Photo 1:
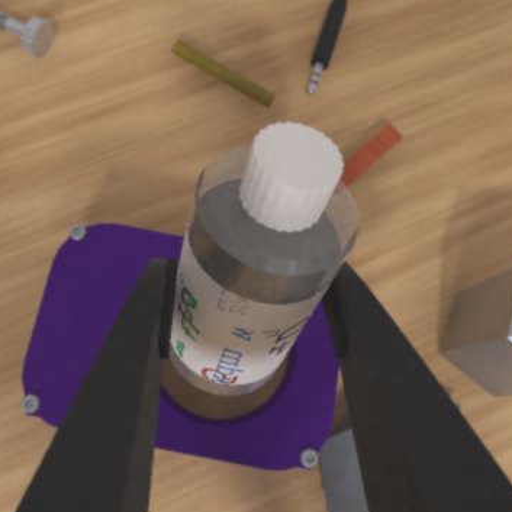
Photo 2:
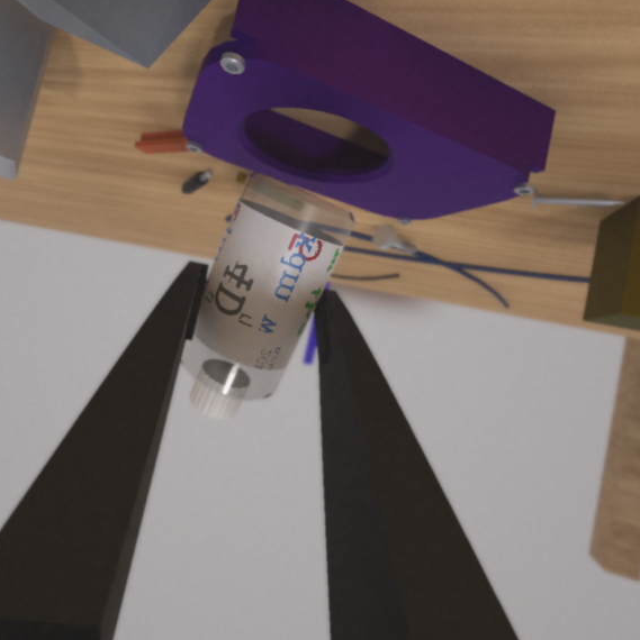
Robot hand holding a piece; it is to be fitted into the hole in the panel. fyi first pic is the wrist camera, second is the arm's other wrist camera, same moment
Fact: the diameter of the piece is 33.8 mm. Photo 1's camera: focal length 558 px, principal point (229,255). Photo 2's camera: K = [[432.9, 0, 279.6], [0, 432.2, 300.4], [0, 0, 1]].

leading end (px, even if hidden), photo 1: (223,341)
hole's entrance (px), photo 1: (221,347)
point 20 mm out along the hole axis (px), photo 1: (224,339)
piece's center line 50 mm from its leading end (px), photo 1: (265,236)
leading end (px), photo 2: (305,191)
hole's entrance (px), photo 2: (314,151)
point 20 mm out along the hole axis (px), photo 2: (299,218)
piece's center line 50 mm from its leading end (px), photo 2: (240,340)
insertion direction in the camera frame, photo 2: [0.22, -0.97, 0.07]
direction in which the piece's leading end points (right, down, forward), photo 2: [0.39, -0.88, -0.26]
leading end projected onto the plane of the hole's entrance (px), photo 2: (314,152)
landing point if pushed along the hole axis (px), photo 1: (221,346)
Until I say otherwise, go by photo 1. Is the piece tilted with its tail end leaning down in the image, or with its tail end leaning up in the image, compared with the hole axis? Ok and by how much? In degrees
up, 20 degrees
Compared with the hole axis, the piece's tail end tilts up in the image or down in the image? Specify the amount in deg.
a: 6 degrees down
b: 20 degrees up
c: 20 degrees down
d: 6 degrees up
b
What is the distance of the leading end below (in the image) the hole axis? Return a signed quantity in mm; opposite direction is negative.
-0.3
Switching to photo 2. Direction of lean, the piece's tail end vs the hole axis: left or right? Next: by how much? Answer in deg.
left, 11 degrees
